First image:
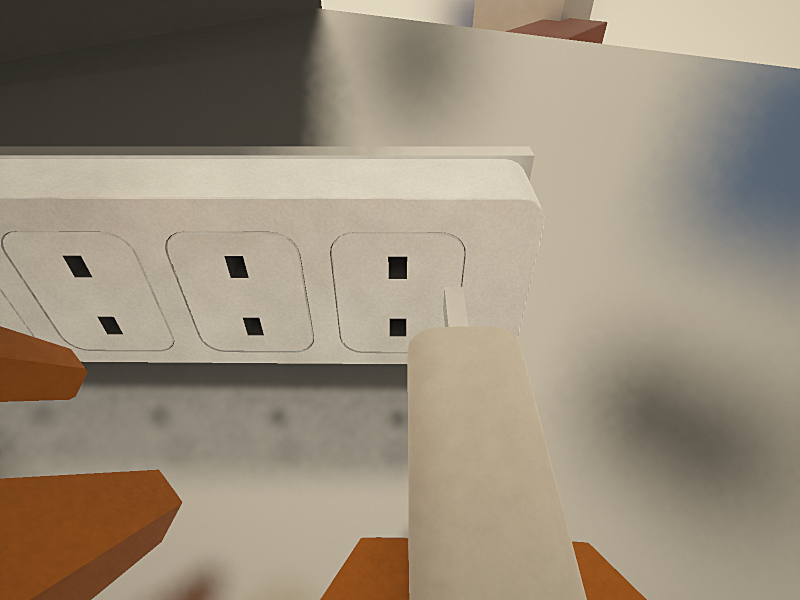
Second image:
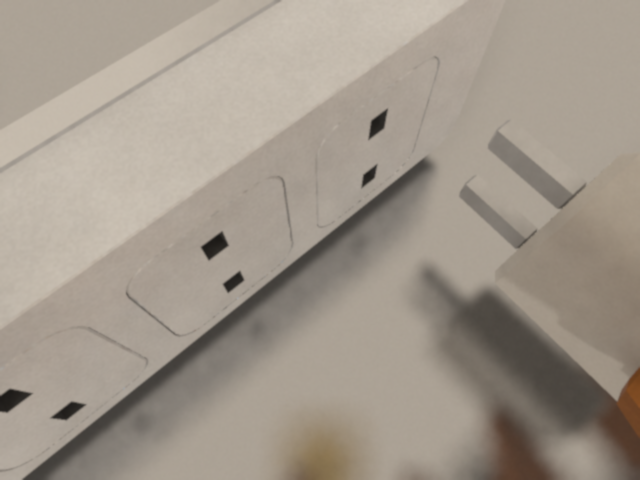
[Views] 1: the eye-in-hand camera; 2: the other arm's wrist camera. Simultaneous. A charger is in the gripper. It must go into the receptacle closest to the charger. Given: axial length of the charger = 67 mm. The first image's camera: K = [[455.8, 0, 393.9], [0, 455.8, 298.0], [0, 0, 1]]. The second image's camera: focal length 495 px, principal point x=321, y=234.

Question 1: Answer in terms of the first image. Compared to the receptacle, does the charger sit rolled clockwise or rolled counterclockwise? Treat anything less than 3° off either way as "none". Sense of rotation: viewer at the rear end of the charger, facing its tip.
none

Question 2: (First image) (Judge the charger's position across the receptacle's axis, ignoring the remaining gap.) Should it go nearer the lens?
No

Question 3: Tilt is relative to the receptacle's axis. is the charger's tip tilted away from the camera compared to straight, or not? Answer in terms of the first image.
no

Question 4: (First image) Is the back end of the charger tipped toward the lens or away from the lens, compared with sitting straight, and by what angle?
Away from the lens, 2°
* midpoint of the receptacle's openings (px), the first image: x=397, y=299
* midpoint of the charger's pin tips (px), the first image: x=449, y=330
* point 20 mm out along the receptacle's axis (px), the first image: x=396, y=350
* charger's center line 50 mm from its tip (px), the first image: x=473, y=556
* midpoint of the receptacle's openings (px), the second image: x=373, y=152
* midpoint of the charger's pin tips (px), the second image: x=480, y=161
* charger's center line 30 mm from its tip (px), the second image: x=591, y=258
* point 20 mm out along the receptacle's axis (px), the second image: x=434, y=209
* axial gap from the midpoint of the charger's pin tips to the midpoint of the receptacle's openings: 19.8 mm
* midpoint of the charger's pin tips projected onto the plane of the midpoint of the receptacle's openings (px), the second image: x=415, y=105
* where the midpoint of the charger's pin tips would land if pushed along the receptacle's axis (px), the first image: x=444, y=280

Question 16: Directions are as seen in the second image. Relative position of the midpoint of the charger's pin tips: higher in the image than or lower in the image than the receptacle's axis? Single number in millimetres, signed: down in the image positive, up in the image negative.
-14.4

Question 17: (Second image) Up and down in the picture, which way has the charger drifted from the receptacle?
Up
